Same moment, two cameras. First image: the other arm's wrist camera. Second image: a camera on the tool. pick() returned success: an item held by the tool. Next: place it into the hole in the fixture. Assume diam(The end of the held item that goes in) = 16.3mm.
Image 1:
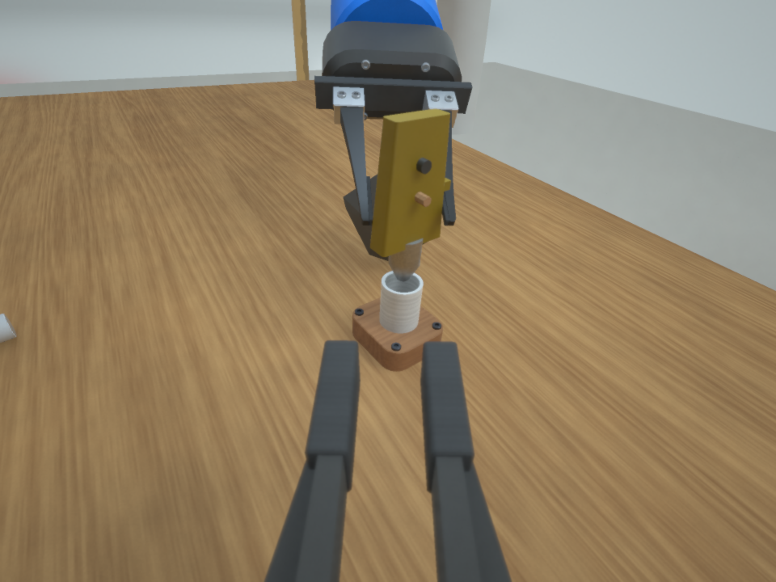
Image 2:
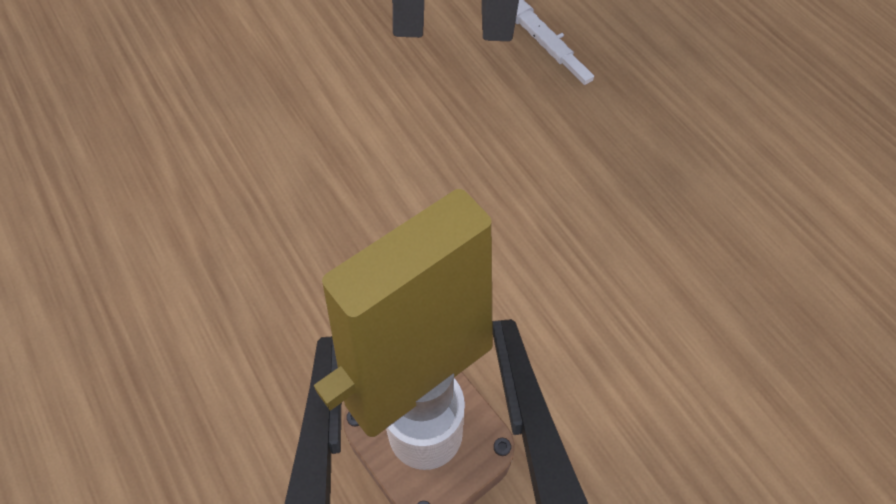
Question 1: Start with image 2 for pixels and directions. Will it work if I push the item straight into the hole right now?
Yes. It's lined up and straight, so push it straight in.
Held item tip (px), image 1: [402, 277]
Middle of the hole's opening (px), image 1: [402, 281]
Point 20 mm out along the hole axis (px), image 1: [405, 249]
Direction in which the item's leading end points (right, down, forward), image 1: [-0.05, 0.80, 0.60]
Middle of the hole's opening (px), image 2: [423, 404]
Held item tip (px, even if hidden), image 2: [422, 401]
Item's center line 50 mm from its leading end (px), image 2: [415, 325]
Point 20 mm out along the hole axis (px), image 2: [420, 379]
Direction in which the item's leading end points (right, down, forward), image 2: [0.00, 0.49, 0.87]
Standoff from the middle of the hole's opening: 3 mm
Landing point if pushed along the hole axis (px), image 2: [423, 404]
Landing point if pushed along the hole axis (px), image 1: [402, 281]
